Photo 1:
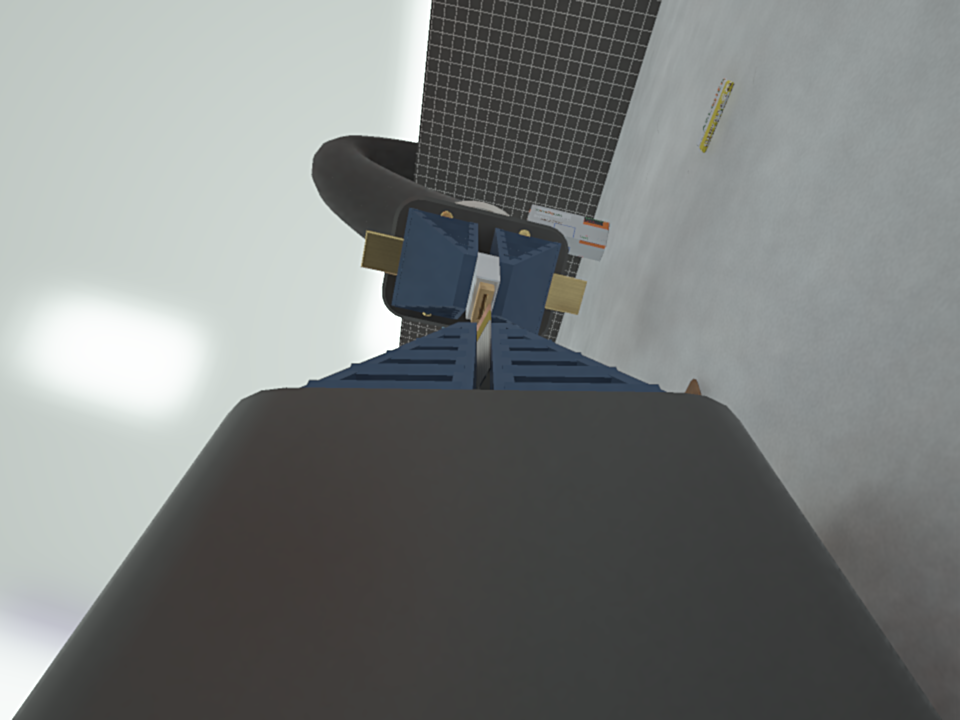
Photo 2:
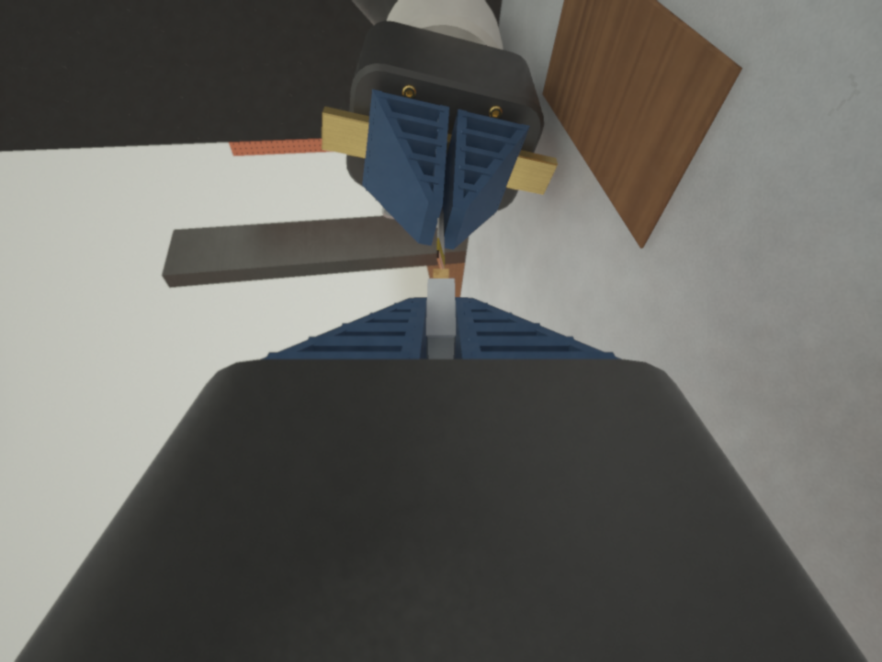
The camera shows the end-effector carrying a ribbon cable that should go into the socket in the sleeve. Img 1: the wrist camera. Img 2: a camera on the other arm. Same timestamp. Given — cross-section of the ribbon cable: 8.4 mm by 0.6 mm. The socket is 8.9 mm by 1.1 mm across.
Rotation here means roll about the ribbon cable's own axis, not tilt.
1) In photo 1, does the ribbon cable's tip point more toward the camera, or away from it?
away
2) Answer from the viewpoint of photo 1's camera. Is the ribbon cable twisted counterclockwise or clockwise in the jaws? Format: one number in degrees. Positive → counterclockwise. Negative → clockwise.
-25
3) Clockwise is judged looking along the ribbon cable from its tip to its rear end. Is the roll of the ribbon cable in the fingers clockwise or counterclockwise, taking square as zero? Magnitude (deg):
counterclockwise, 25°
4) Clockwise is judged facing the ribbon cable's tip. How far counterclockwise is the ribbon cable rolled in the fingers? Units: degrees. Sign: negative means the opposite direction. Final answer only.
+25
